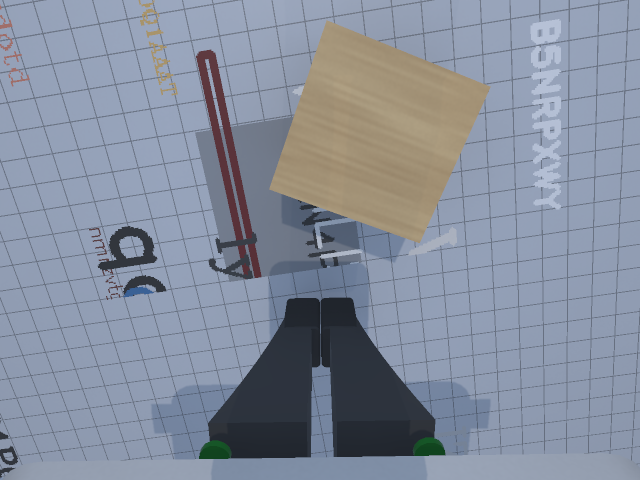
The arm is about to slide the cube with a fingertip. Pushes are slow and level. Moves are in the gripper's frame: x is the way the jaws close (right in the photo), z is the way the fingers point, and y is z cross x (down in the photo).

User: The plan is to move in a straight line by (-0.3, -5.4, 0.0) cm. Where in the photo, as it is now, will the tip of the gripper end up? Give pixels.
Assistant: (307, 142)

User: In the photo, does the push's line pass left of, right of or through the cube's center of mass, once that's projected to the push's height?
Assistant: Left of it

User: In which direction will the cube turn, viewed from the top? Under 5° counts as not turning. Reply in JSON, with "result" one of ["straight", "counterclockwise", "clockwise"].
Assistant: {"result": "clockwise"}
